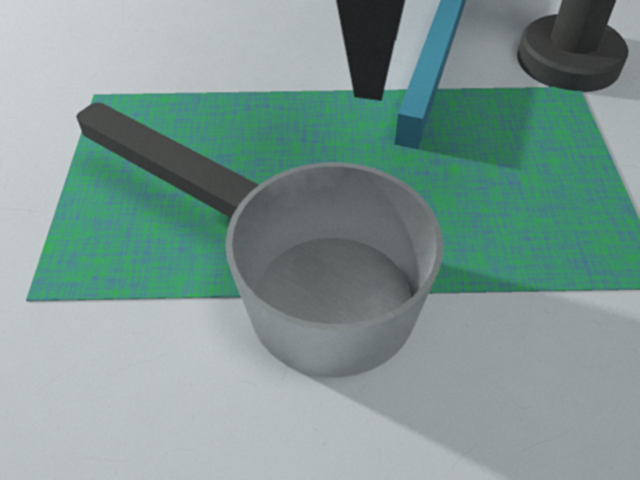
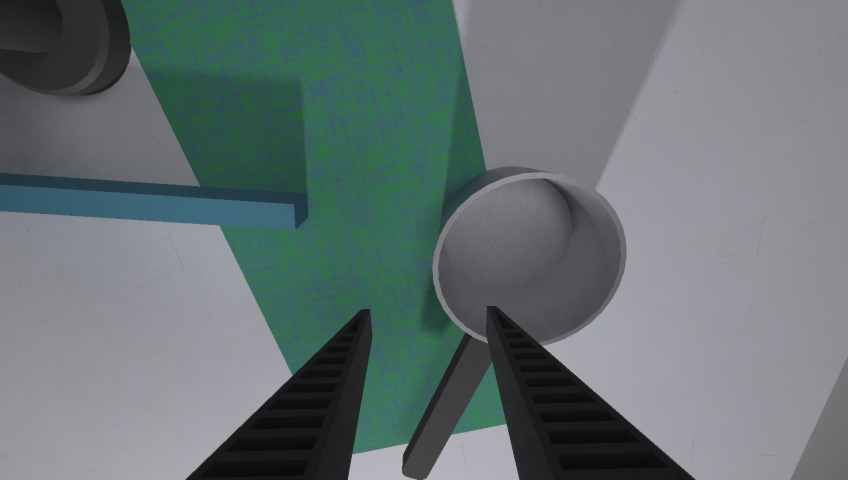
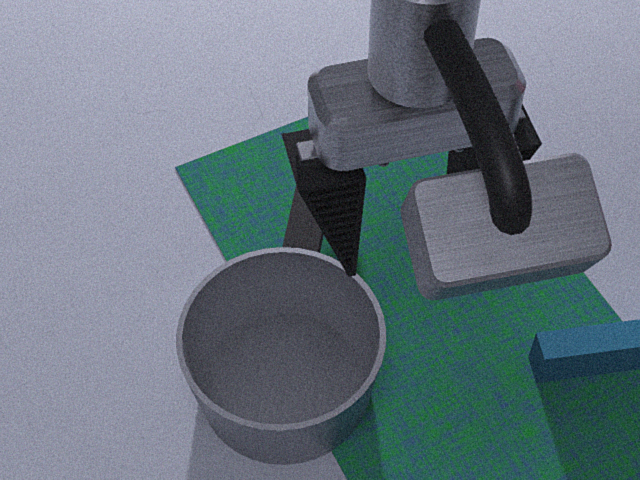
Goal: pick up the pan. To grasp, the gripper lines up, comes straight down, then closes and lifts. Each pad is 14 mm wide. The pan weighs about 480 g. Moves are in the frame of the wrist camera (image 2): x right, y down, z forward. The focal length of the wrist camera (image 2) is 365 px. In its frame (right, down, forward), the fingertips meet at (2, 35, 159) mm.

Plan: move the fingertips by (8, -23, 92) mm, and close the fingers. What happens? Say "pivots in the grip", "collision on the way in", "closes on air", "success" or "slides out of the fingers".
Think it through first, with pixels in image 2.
Open fingertips: (402, 259) and (474, 257)
Their height above the table: 40 mm
Way in: clear.
The fingers overlap it by 24 mm from their tips.
Width at the pads: 6 mm
Once gripped, the pads press on it head-on.
Weight: about 480 g
Center of mass: (507, 259), 53 mm horizontally from the middle of where it's gripped
The pads can hold that.
Answer: success

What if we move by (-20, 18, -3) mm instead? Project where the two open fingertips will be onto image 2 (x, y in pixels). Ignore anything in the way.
(324, 366) and (441, 363)

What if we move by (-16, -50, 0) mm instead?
(334, 209) and (448, 206)
